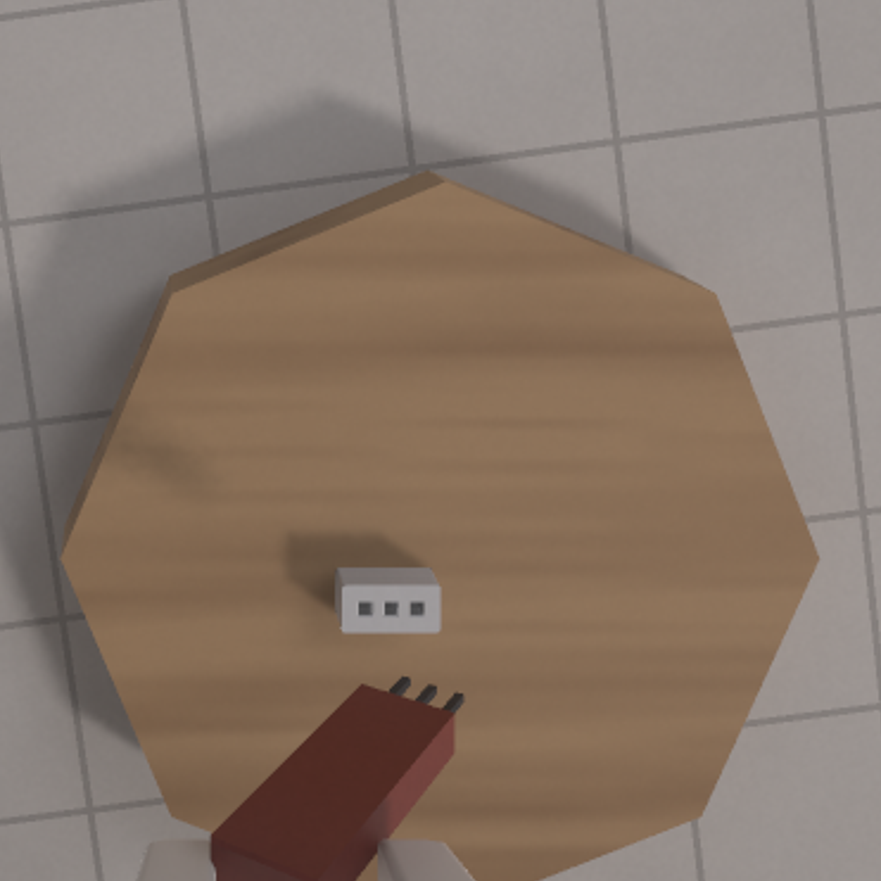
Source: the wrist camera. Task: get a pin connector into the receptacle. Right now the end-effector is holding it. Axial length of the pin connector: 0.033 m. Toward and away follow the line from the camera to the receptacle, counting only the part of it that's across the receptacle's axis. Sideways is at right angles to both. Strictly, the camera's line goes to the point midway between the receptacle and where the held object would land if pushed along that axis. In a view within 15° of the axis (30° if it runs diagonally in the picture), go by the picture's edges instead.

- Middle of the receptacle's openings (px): [391, 609]

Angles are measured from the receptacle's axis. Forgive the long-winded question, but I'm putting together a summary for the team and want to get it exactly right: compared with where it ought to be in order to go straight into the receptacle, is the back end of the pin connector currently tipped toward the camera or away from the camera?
Toward
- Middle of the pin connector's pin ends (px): [432, 689]
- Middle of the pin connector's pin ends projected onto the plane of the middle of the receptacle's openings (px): [408, 630]
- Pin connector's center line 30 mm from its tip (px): [279, 861]

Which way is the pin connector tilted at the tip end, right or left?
Right

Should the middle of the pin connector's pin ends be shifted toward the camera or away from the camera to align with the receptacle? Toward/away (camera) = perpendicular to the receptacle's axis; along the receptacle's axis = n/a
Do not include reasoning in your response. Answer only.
Toward

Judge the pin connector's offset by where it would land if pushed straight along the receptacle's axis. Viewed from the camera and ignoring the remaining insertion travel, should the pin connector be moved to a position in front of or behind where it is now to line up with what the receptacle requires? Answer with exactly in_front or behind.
in_front
